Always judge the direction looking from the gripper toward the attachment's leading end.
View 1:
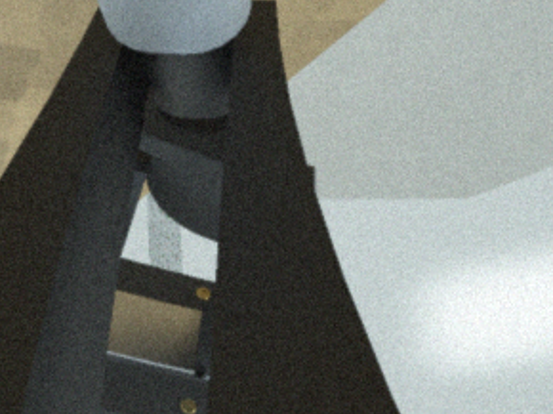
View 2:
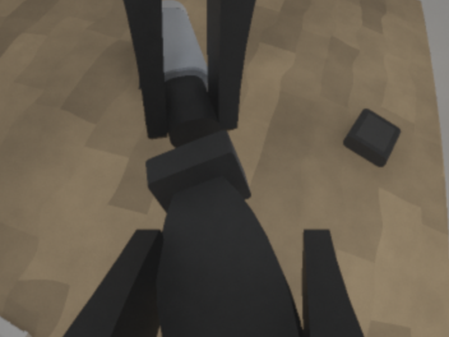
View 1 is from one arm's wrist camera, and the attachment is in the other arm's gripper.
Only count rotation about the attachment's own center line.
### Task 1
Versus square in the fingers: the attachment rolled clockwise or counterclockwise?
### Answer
Counterclockwise
